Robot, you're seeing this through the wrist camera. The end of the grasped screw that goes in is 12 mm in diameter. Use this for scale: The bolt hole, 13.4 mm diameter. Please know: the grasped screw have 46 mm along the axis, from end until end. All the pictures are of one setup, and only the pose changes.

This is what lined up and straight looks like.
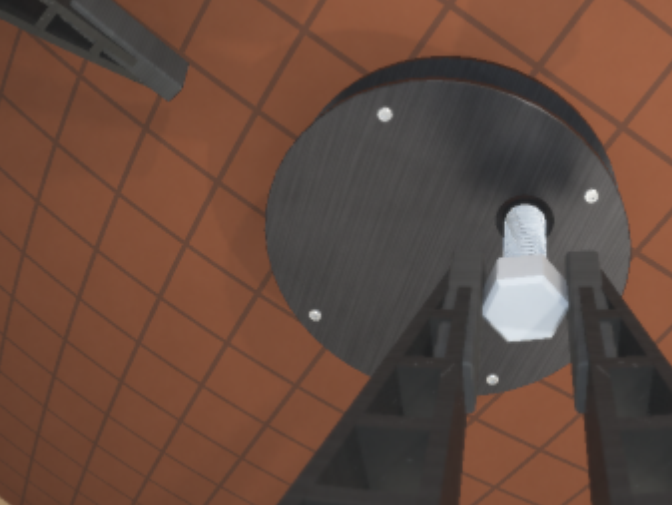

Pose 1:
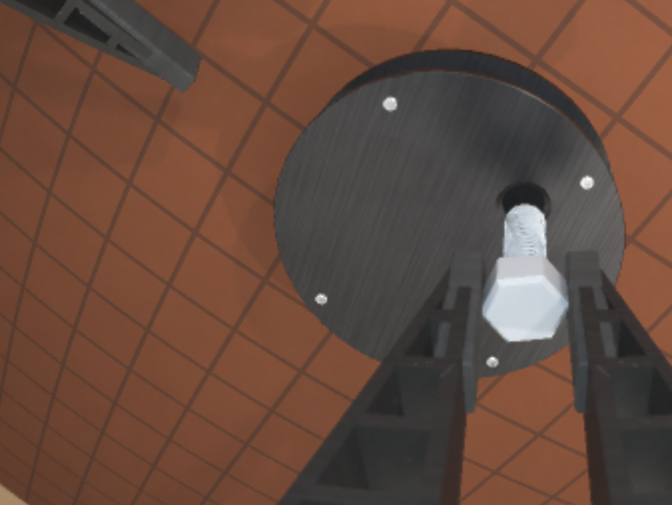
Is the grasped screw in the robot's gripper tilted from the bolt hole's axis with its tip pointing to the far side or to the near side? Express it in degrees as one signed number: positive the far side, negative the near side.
0
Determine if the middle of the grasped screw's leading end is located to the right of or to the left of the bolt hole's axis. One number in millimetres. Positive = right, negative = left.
0.4
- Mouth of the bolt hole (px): (523, 206)

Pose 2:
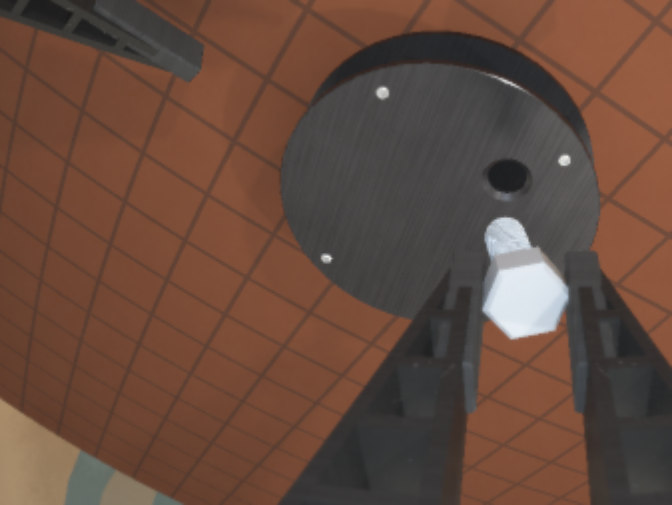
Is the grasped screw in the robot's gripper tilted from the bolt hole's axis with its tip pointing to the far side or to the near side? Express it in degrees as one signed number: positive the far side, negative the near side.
18
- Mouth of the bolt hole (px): (506, 180)

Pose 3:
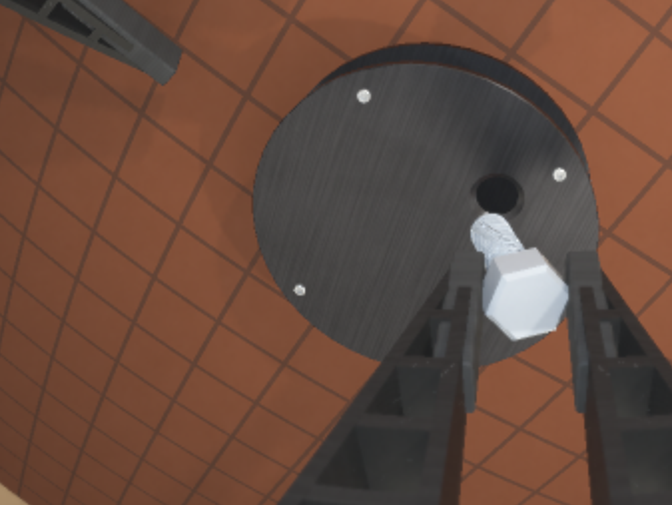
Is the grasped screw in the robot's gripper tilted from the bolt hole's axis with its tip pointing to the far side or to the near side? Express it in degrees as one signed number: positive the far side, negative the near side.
7
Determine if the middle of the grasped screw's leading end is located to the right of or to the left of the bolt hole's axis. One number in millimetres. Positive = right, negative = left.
-1.2
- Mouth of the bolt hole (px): (496, 198)

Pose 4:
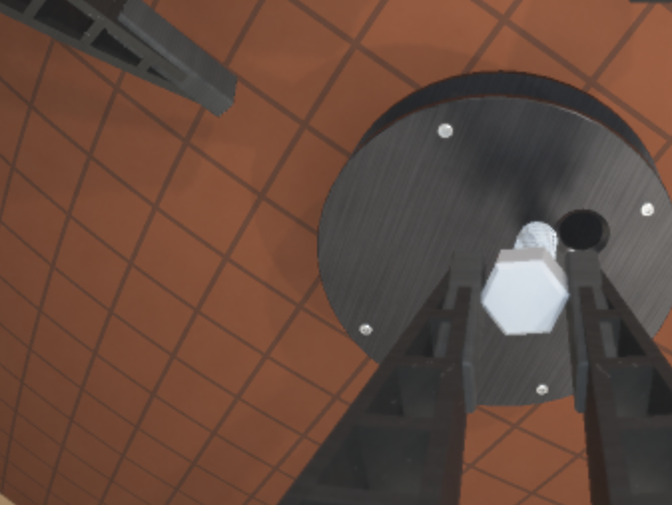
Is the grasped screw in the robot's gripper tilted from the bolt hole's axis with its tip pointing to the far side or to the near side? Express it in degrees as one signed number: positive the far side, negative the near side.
12
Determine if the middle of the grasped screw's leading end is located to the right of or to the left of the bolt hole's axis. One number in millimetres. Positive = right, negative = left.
-13.2
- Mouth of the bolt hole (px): (581, 234)

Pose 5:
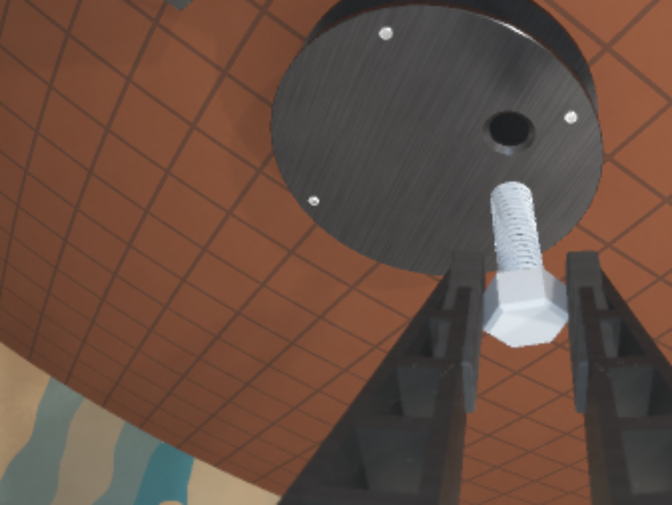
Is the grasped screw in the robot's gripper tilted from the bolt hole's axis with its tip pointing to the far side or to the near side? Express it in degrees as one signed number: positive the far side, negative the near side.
-3
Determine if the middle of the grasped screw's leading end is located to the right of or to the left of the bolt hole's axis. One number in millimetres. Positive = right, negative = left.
1.8
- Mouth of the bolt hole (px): (508, 133)

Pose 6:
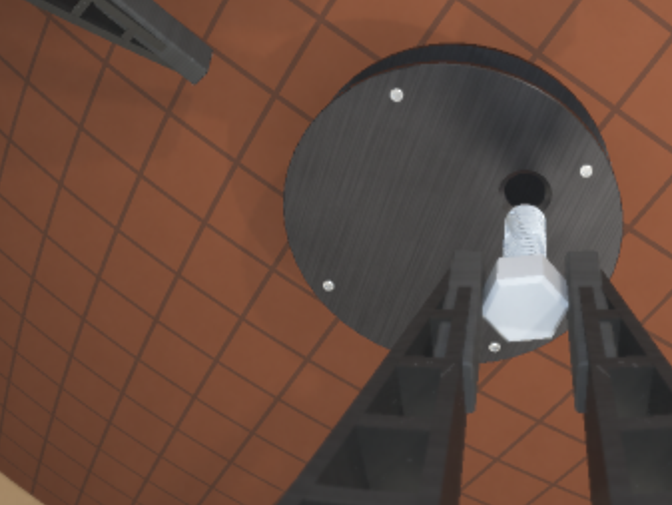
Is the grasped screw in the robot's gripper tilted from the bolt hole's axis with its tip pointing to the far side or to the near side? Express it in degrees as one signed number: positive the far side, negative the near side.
0
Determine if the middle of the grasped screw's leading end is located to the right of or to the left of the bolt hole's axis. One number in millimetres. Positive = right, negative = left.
0.1
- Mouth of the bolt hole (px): (524, 194)

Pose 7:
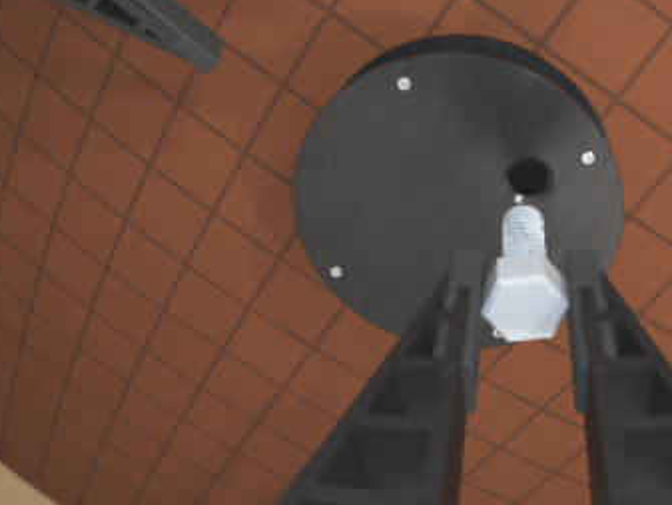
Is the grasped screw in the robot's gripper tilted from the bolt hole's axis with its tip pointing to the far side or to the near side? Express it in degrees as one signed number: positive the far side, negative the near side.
0
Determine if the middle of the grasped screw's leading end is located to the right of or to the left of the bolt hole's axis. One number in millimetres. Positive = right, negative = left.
-1.7
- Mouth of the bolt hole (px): (528, 181)
